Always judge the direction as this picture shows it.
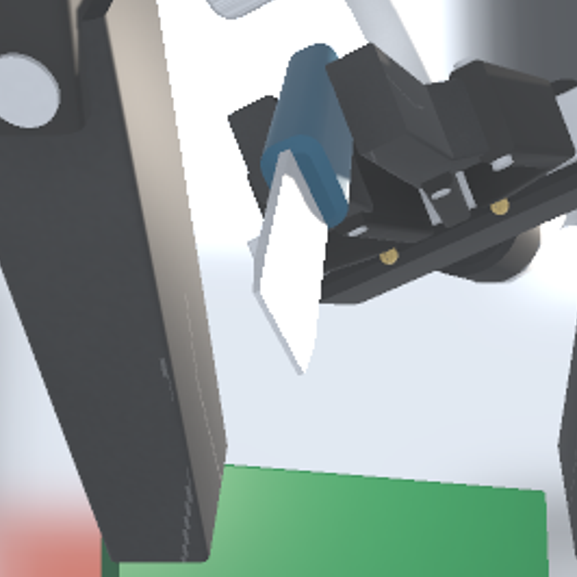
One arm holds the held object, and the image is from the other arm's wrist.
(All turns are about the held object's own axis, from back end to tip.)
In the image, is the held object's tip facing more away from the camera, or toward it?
Toward

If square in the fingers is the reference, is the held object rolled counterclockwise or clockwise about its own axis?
Clockwise
